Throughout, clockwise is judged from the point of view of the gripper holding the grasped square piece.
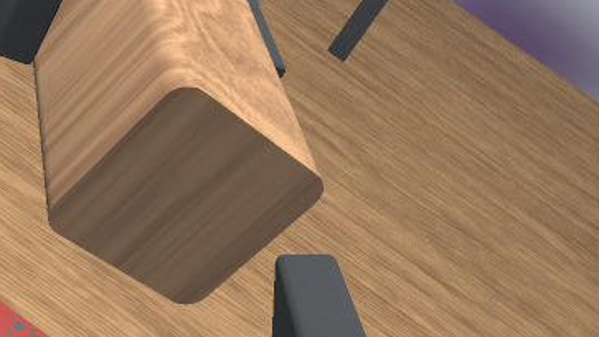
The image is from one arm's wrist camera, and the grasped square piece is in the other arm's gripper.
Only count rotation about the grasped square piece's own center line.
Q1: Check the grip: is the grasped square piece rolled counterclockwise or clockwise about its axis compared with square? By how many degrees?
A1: counterclockwise, 16°

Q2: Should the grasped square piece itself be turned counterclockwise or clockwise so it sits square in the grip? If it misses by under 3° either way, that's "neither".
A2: clockwise
